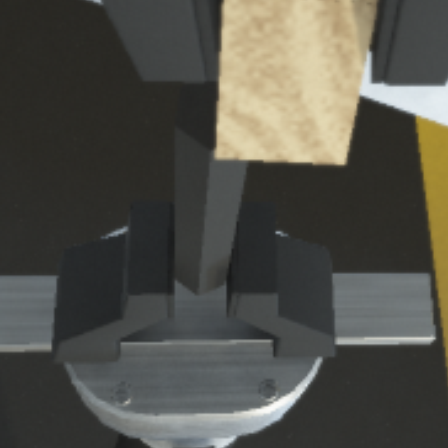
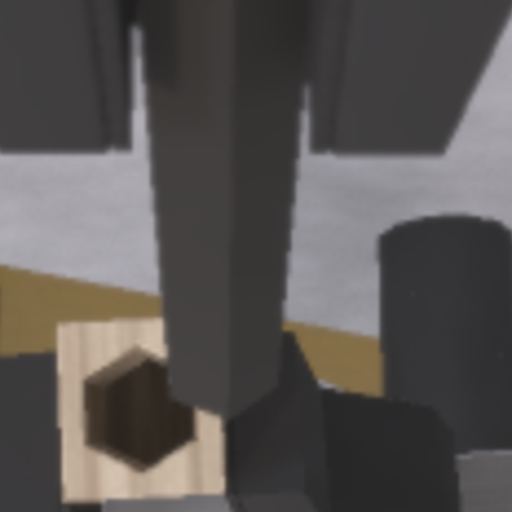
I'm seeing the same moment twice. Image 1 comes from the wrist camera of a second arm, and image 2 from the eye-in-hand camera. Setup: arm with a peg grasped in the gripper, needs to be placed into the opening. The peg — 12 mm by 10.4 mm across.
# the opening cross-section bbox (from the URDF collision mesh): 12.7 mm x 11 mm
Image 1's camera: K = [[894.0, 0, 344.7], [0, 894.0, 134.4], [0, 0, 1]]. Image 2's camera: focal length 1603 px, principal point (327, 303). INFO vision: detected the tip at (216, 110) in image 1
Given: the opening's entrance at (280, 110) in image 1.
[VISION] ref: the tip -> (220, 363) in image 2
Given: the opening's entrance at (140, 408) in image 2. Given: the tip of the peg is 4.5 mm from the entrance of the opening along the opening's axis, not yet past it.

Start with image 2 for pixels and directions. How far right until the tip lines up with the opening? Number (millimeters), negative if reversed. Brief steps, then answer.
Tip at (220, 363), opening at (140, 408)
Gap along the axis ≈ 4.5 mm
Pushed straight in, it lands at (220, 365)
Its miss has a component of 80.1 px right
Scale that way ≈ 10.1 px/mm
Offset = 80.1 / 10.1 = 7.9 mm
So: -7.9

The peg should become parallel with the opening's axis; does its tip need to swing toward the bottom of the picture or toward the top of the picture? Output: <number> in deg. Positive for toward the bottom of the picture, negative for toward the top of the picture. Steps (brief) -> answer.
Tip at (220, 363)
50 mm back along its center line: (220, 95)
If it were straight, that would be at (216, 323)
The difference has a component of 234.3 px toward the top of the picture
At about 14.77 px/mm, that's 234.3 / 14.77 = 15.9 mm
Its back end leans asin(15.9 / 50) = 19° that way, so its tip points toward the bottom of the picture
So: -19

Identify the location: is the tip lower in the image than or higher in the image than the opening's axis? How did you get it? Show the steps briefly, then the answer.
Tip at (220, 363), opening at (140, 408)
Gap along the axis ≈ 4.5 mm
Pushed straight in, it lands at (220, 365)
Its miss has a component of 42.8 px toward the top of the picture
Scale that way ≈ 10.07 px/mm
Offset = 42.8 / 10.07 = 4.3 mm
So: Higher

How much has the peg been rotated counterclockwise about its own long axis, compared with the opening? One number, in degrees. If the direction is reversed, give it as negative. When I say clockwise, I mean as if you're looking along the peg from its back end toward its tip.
4
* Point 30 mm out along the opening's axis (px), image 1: (263, 249)
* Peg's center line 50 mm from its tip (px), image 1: (205, 232)
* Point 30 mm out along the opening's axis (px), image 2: (119, 399)
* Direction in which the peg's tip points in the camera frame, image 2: [-0.06, 0.40, 0.91]
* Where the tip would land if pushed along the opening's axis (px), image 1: (217, 86)

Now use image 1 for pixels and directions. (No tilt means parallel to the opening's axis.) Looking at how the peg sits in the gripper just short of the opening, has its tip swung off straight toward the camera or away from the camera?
Its tip has swung 18° toward the camera.

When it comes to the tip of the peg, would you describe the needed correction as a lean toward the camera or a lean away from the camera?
Away
